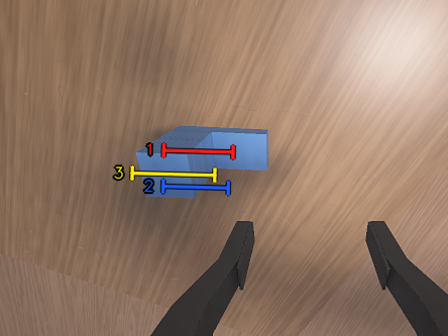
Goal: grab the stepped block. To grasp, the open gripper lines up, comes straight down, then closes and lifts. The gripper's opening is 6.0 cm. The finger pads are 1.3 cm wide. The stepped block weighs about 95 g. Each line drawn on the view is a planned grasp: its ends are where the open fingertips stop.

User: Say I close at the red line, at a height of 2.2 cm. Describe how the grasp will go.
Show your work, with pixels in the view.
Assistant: Open fingertips: [163, 150] and [233, 152]
Way in: clear.
The fingers overlap it by 4.7 cm from their tips.
Width at the pads: 3.4 cm
Once gripped, the pads press on it head-on.
Weight: about 95 g
Center of mass: [199, 155], 1.0 cm horizontally from the middle of where it's gripped
The pads can hold that.
Answer: It's held firmly, and lifts cleanly.
